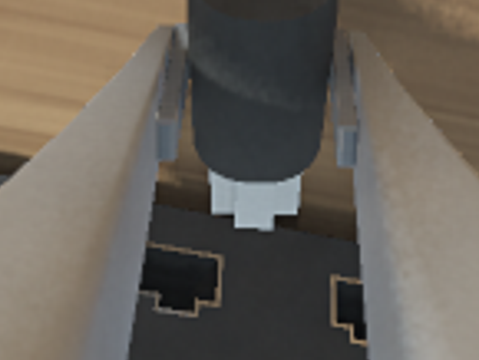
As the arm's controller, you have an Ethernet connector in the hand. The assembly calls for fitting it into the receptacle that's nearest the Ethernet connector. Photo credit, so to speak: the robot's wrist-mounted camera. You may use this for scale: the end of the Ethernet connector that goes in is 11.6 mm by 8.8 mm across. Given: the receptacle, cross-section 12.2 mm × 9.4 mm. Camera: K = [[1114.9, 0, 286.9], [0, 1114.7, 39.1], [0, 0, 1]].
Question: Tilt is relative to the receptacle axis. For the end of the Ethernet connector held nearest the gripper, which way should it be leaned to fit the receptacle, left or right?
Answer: right
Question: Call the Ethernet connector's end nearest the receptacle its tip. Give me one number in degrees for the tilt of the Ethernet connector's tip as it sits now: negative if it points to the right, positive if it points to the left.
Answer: -19°
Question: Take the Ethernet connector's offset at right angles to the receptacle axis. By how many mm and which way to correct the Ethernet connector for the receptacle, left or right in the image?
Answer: 2.8 mm left
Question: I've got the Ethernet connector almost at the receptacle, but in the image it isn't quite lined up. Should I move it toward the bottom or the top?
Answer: bottom
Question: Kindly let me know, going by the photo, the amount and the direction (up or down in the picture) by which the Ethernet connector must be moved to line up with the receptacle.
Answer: Down, 2.0 mm
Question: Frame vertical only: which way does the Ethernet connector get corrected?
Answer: Toward the bottom
